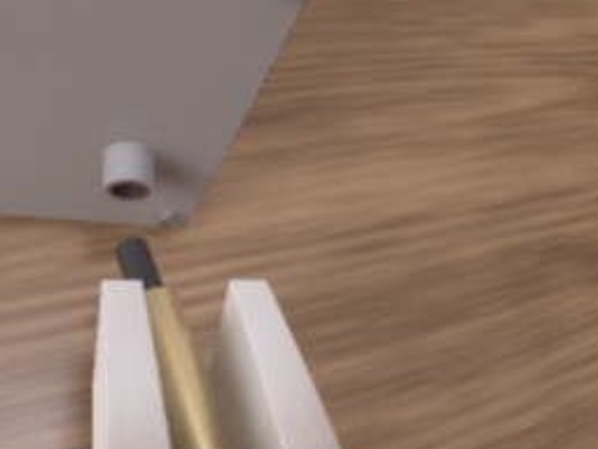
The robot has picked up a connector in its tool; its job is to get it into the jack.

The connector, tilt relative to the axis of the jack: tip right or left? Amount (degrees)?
18 degrees left
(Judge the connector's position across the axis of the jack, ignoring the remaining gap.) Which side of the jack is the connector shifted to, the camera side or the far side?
The camera side, 2.3 mm.
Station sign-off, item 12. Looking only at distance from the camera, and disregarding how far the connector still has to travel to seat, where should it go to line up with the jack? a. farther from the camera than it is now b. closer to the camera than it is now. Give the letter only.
a
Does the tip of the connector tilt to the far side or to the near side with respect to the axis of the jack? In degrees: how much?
11 degrees to the far side
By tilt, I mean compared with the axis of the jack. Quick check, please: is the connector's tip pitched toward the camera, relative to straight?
No
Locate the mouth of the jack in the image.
[128, 190]
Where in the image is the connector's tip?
[129, 243]
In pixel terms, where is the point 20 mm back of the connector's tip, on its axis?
[168, 355]
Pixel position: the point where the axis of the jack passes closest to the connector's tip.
[127, 248]
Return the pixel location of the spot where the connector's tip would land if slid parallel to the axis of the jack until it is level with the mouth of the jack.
[130, 184]
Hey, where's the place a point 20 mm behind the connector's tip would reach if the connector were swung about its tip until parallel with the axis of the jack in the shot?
[126, 368]
